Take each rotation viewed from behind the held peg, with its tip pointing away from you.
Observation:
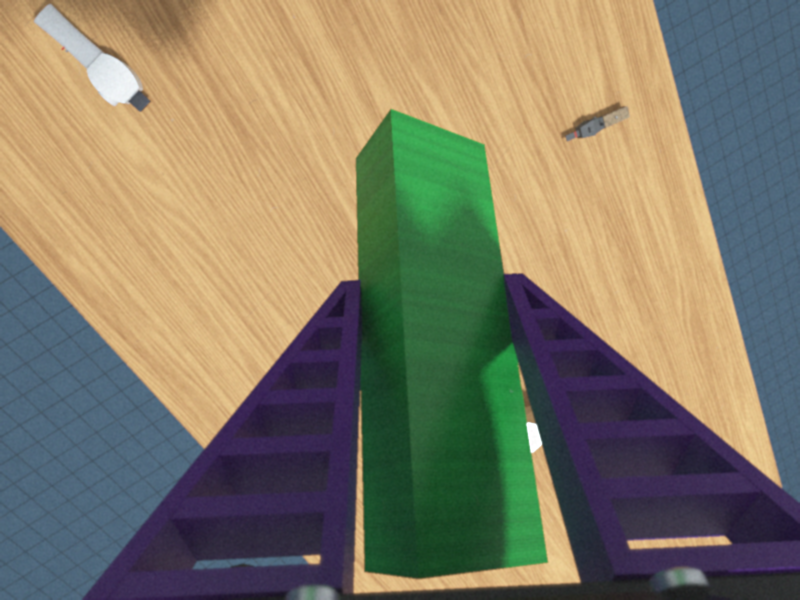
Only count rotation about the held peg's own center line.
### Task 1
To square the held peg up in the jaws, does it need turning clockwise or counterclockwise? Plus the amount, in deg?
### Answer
30 degrees counterclockwise
